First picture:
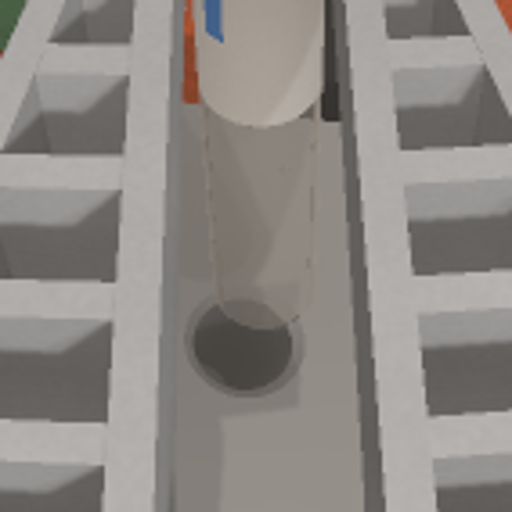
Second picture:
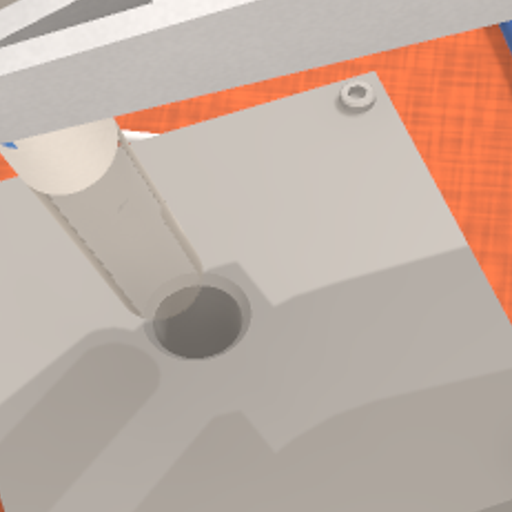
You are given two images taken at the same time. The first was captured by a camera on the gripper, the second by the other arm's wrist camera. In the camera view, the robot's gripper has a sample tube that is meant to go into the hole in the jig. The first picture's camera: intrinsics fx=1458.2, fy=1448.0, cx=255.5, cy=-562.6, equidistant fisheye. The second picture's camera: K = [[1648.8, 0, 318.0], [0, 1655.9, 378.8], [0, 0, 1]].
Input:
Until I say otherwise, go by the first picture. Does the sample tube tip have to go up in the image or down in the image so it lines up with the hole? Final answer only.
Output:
Down
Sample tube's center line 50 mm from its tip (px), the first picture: (260, 88)
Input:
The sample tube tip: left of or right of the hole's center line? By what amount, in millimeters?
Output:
0 mm
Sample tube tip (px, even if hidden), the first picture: (264, 290)
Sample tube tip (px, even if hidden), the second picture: (160, 279)
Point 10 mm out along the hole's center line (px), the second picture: (191, 279)
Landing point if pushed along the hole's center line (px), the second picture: (169, 325)
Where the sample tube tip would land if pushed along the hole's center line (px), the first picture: (245, 311)
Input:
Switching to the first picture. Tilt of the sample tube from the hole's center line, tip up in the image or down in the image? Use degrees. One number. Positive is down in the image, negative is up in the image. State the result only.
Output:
13.1
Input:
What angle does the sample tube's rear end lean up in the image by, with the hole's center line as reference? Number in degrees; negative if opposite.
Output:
13.1
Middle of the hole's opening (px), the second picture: (196, 315)
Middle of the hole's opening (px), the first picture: (245, 341)
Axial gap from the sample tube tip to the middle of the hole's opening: 13 mm
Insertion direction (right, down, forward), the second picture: [0.03, 0.55, 0.83]
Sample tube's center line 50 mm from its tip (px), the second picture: (68, 149)
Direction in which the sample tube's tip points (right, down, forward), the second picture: [0.15, 0.28, 0.95]
